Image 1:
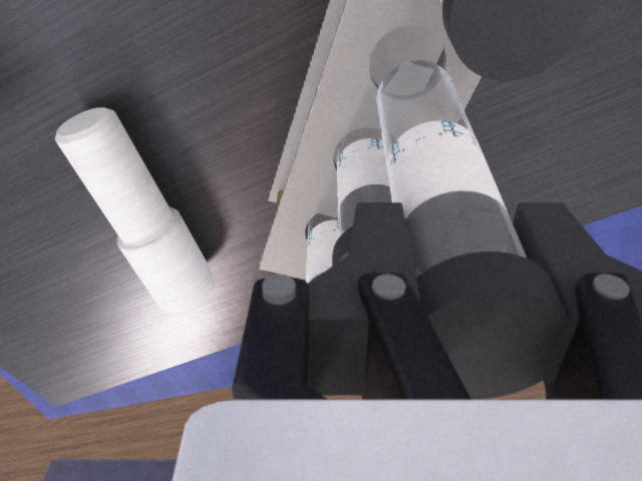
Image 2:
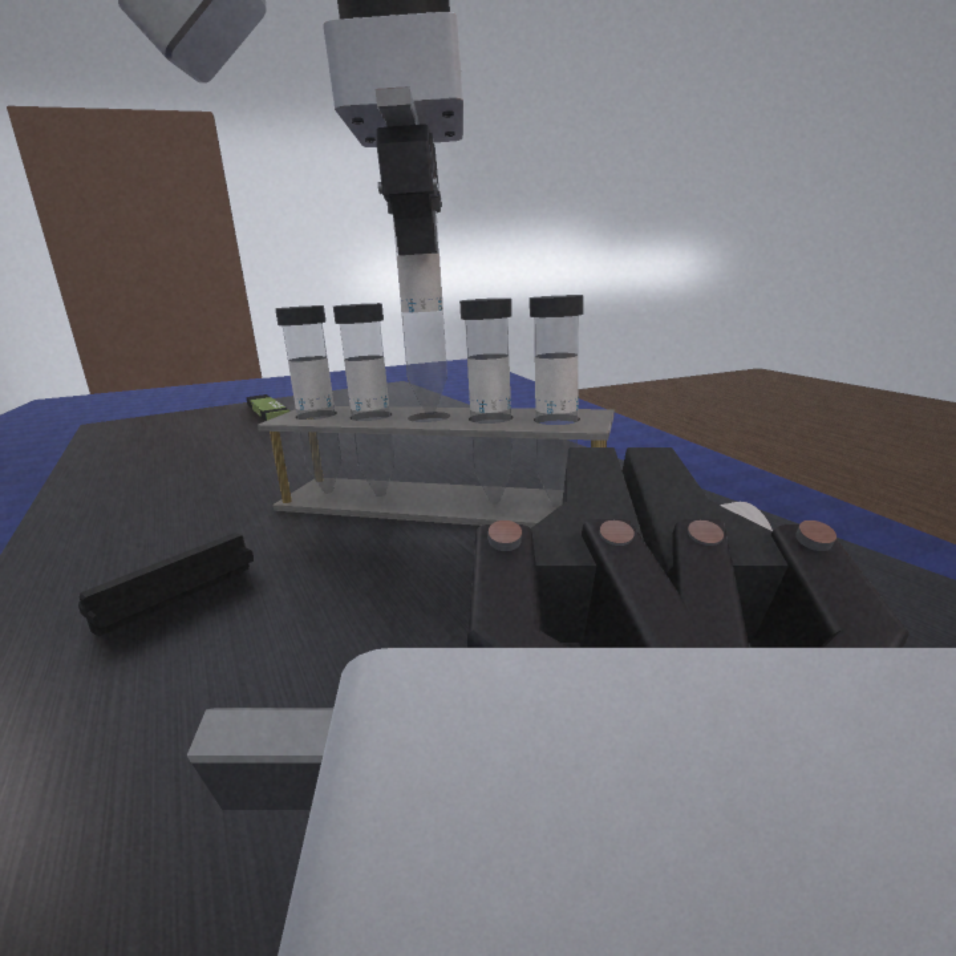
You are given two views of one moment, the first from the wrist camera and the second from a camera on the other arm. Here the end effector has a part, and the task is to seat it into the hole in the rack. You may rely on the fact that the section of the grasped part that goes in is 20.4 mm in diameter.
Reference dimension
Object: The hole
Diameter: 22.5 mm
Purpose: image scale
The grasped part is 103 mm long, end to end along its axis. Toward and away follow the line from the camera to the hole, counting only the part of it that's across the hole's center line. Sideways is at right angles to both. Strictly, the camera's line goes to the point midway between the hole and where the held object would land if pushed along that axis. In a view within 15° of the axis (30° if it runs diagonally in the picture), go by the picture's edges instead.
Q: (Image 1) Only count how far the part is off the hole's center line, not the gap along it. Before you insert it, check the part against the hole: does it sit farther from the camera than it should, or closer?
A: Farther
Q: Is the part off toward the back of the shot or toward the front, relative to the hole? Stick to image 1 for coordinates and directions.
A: Toward the back
